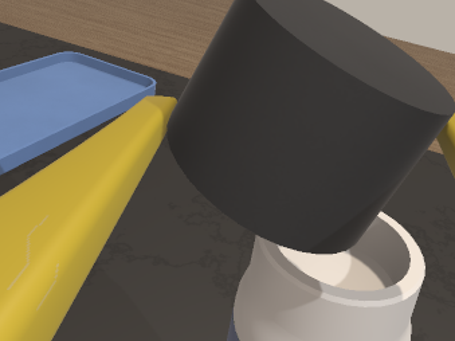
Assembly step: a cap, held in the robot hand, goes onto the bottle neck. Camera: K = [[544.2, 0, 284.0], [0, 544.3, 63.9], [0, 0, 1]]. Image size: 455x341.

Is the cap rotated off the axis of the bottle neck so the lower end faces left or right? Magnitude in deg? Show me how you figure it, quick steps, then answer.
Lower end at (268, 168)
30 mm back along its center line: (347, 47)
If it were straight, that would be at (296, 28)
The difference has a component of 53.0 px right
At about 5.37 px/mm, that's 53.0 / 5.37 = 9.9 mm
Its rear end leans asin(9.9 / 30) = 19° that way, so its lower end points left
=> 19 degrees left
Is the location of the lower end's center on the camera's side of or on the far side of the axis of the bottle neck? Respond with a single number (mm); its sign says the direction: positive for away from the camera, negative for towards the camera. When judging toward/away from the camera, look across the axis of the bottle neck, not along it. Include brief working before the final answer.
Lower end at (268, 168), bottle neck at (341, 239)
Gap along the axis ≈ 17.5 mm
Pushed straight on, it lands at (253, 239)
Its miss has a component of 22.5 px towards the camera
Scale that way ≈ 2.8 px/mm
Offset = 22.5 / 2.8 = 8.0 mm
=> -8.0
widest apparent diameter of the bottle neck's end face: 167 px
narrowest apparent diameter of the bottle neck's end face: 97 px
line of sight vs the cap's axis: 63 degrees
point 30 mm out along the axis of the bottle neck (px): (373, 119)
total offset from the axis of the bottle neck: 20.2 mm
